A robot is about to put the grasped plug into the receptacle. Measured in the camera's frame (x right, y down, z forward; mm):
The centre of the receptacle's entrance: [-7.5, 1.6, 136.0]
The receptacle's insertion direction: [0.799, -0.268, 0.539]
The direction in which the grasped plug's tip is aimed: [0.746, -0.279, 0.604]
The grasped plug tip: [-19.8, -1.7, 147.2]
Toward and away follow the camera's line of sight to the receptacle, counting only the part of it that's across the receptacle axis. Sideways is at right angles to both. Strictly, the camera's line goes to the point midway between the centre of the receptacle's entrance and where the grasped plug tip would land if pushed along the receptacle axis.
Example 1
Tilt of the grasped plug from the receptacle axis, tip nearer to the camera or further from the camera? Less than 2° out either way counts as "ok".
further
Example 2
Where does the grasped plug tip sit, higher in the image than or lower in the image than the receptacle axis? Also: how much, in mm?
7 mm higher
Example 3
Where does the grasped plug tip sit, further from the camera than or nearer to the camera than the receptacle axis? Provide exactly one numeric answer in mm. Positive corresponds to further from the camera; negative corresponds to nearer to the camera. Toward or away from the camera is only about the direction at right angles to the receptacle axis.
15
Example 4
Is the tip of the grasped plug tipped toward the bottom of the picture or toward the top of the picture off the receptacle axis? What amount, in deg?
1.4° up
